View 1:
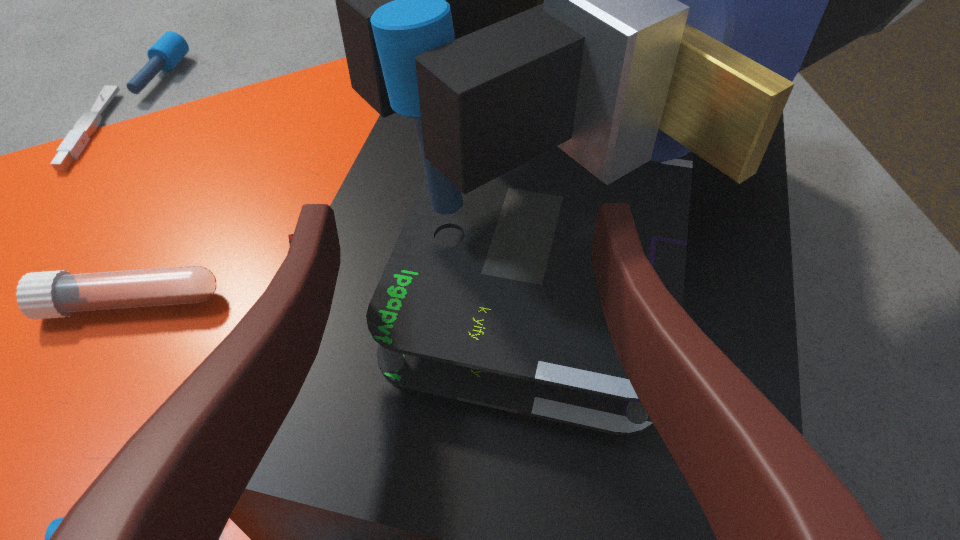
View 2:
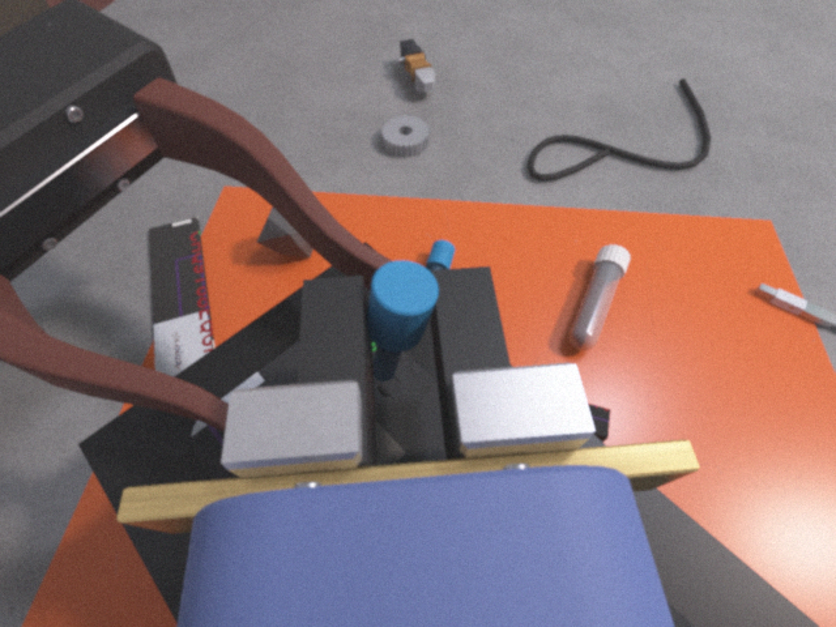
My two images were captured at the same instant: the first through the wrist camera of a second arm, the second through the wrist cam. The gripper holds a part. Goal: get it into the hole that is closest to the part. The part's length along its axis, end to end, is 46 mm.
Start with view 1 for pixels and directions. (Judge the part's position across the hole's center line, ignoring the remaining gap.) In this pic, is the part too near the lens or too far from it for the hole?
Too near
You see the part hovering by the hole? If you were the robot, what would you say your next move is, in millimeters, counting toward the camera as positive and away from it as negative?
-1.0 mm
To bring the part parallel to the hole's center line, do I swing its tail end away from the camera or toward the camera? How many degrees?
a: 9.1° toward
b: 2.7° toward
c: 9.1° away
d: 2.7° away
a
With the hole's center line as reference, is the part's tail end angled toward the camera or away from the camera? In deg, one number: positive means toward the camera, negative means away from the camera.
-9.1
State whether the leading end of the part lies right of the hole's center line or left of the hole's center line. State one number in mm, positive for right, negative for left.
0.3
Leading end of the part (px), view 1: [447, 205]
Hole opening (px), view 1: [449, 235]
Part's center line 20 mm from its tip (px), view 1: [433, 131]
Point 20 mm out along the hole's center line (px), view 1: [444, 176]
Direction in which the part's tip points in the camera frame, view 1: [0.12, 0.73, 0.67]
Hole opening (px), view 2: [388, 386]
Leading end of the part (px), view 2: [383, 371]
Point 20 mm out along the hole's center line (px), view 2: [384, 359]
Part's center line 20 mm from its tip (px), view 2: [391, 340]
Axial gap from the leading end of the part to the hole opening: 11.4 mm
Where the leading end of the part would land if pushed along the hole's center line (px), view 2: [385, 385]
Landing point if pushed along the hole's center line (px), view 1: [450, 237]
